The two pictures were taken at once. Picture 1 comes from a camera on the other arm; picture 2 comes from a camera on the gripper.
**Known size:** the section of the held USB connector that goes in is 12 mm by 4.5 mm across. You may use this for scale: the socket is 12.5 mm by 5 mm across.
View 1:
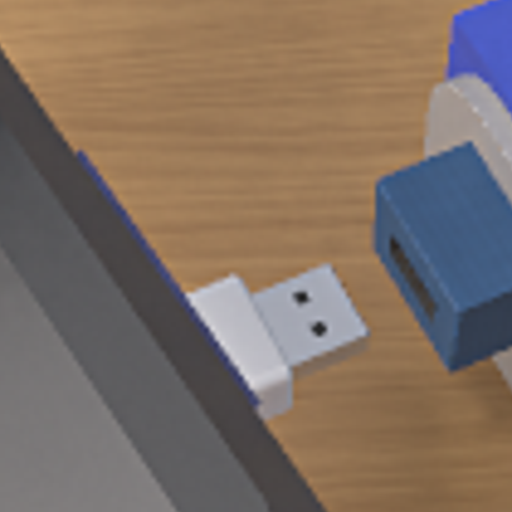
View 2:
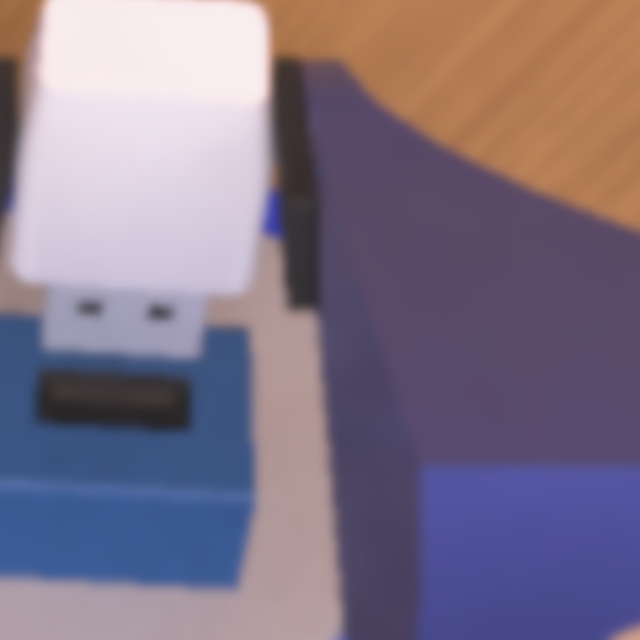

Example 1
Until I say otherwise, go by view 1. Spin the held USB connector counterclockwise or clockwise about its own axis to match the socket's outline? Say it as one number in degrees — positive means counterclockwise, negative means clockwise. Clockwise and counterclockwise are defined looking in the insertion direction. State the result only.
0
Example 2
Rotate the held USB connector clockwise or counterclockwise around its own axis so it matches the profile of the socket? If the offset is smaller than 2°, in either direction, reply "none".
none
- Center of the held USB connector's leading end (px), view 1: [349, 306]
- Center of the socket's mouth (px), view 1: [412, 278]
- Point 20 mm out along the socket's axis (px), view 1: [275, 336]
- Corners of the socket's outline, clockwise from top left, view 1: [391, 232], [436, 304], [433, 325], [389, 253]
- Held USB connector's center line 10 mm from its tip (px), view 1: [280, 335]
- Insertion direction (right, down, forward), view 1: [0.90, -0.40, 0.17]
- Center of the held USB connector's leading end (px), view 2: [120, 328]
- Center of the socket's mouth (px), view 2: [113, 399]
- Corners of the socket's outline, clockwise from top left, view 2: [37, 366], [191, 376], [190, 433], [33, 424]
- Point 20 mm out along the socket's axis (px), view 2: [130, 246]
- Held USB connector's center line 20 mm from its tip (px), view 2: [141, 161]
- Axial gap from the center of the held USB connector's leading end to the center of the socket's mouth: 9.3 mm
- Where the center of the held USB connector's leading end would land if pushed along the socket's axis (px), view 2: [113, 397]
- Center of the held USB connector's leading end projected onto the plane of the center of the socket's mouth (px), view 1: [412, 279]
